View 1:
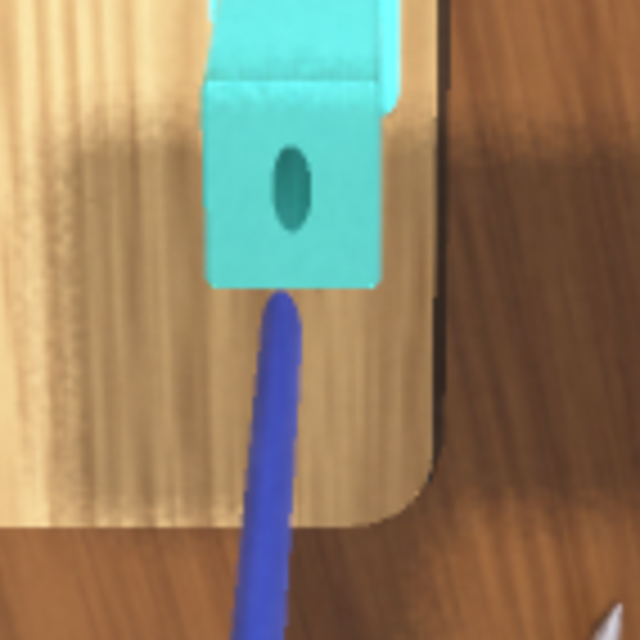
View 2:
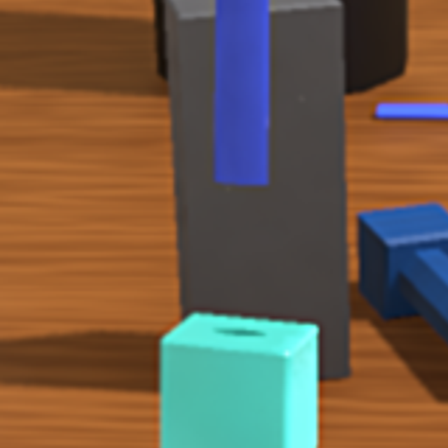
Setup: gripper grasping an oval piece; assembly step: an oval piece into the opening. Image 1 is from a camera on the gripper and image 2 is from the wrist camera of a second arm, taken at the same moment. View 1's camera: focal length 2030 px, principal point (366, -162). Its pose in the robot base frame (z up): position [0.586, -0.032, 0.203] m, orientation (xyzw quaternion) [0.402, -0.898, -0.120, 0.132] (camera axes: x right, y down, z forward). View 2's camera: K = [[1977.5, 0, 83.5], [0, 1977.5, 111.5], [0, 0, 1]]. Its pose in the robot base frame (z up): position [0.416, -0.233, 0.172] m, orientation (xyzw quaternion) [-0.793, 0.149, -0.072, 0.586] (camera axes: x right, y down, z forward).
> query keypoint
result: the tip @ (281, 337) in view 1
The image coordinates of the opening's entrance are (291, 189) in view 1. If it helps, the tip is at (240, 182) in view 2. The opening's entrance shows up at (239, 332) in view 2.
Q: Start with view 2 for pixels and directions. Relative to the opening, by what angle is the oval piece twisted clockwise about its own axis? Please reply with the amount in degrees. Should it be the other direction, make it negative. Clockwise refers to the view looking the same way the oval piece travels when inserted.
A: 0
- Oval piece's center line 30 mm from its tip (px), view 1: (258, 625)
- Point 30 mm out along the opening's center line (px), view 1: (276, 403)
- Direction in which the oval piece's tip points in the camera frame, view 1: [0.00, -0.33, 0.95]
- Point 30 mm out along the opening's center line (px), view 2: (240, 127)
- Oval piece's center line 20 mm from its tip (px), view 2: (241, 42)
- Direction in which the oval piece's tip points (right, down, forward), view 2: [0.01, 0.99, 0.17]
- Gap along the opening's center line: 22 mm
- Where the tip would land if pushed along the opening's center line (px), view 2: (240, 332)
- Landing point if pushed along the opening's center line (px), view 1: (291, 188)
